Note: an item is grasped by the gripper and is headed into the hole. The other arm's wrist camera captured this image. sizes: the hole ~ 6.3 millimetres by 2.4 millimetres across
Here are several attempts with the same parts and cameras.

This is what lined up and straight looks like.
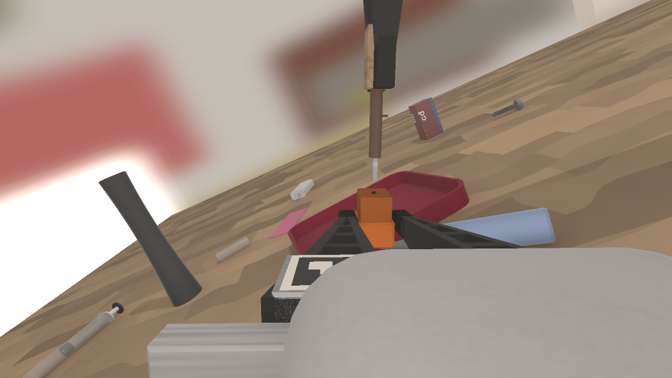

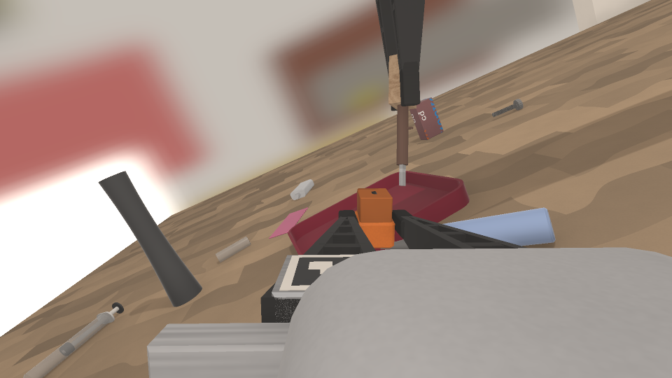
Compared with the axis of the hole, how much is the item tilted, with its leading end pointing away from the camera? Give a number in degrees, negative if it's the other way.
-15.7
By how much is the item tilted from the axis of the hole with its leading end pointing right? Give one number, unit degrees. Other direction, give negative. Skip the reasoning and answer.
1.4
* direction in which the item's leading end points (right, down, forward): [-0.02, 1.00, -0.04]

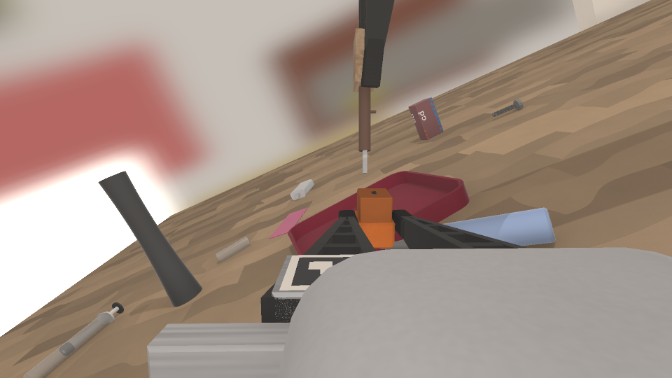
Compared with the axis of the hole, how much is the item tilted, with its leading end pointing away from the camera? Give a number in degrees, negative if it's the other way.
-15.7
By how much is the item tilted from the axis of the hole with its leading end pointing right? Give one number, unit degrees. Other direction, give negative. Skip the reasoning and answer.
1.1
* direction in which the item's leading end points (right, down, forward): [-0.01, 1.00, -0.04]

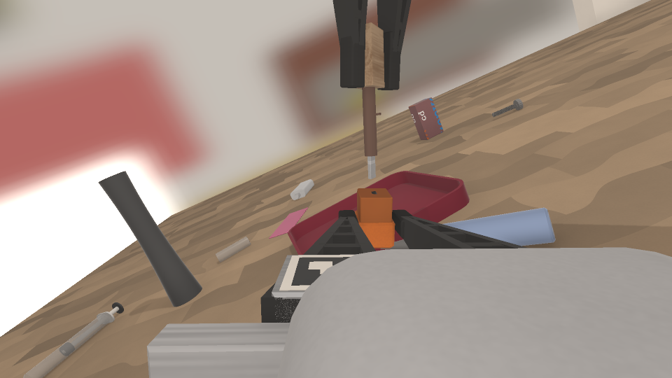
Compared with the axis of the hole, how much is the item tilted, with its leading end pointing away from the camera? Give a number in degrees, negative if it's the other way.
-2.4
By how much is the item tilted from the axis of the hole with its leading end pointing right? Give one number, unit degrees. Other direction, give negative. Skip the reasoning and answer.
3.3
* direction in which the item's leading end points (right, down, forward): [0.06, 0.98, 0.18]

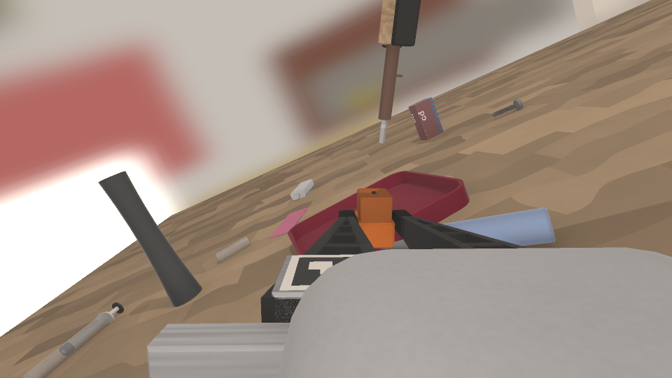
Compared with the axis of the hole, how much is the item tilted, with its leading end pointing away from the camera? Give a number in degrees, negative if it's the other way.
7.9
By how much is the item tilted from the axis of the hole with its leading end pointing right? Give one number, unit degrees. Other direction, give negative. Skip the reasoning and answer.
-4.9
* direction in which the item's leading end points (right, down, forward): [-0.07, 0.93, 0.37]
